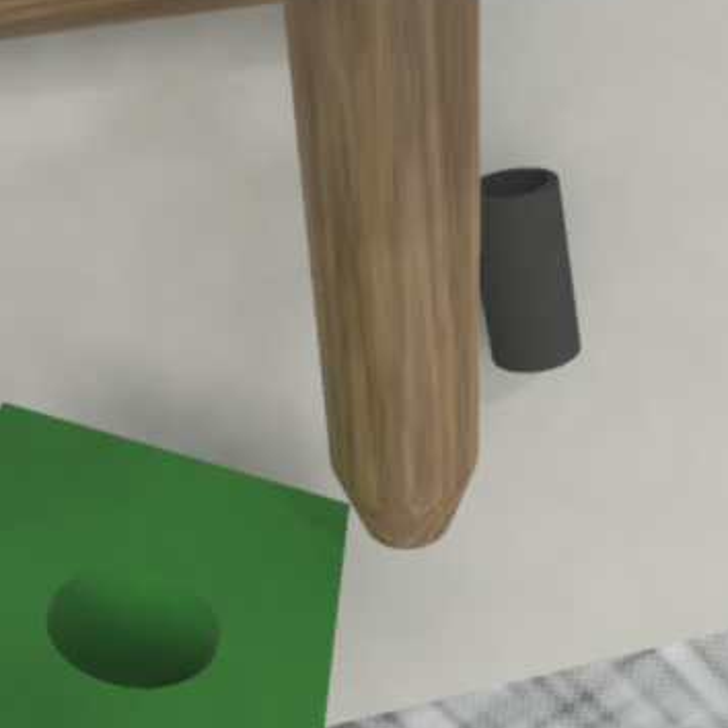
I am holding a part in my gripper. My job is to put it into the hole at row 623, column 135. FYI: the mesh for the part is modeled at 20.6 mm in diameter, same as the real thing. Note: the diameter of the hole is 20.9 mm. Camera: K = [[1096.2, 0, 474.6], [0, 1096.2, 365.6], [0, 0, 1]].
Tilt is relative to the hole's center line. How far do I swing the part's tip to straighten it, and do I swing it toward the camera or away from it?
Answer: 11.9°, toward the camera

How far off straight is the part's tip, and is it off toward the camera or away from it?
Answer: 11.9°, away from the camera

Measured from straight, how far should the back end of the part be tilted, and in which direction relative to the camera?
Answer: 11.9°, away from the camera

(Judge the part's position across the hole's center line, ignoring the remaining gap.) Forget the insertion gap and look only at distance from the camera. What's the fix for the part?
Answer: Move it toward the camera.

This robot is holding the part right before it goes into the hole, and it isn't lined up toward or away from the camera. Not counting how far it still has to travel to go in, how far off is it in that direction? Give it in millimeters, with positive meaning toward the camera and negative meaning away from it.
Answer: -28.7 mm

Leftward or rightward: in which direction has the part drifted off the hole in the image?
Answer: Rightward

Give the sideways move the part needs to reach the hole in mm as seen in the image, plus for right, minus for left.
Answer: -28.6 mm

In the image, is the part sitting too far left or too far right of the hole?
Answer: Right

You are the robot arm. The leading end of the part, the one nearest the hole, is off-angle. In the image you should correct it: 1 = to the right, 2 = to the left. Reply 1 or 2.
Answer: 2
